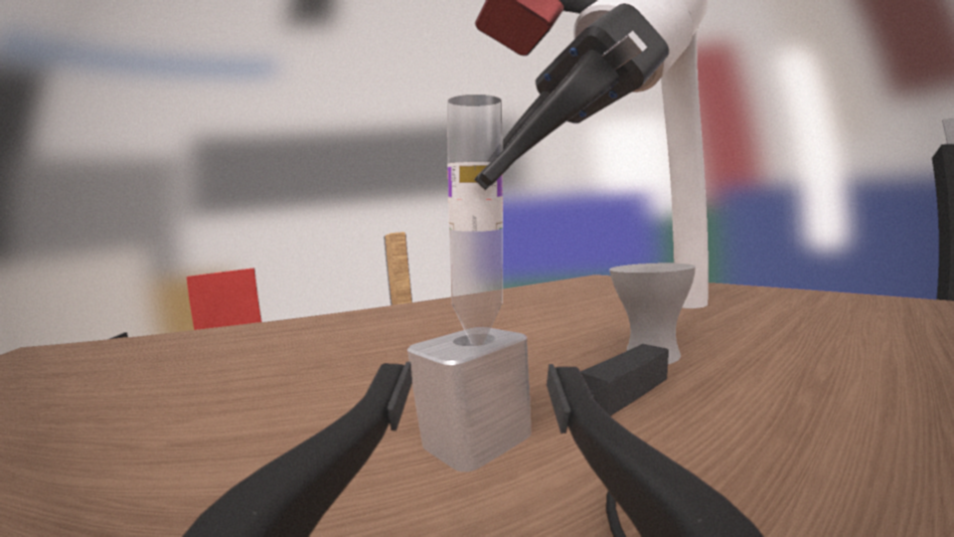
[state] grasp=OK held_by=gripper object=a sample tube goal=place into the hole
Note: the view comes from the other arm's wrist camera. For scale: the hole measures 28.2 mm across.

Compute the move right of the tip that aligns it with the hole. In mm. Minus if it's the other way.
-1.7

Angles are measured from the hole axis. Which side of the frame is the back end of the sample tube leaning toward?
Right

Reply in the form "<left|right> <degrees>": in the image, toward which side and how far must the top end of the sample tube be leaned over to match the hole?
left 3.7

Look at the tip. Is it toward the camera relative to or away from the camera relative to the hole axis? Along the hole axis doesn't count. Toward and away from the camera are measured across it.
toward

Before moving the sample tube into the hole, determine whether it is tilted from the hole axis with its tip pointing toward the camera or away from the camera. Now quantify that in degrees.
away, 10.4°

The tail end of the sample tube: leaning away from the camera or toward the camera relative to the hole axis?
toward

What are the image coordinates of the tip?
(477, 343)

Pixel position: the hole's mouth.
(474, 339)

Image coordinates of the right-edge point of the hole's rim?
(496, 337)

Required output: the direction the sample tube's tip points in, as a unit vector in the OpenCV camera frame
[0.01, 0.97, 0.26]

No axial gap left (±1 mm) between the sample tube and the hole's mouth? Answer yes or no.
no

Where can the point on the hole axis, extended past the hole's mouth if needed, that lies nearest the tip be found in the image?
(473, 329)

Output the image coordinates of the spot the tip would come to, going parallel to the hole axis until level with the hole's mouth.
(478, 355)

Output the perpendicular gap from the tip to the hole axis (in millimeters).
33.2 mm
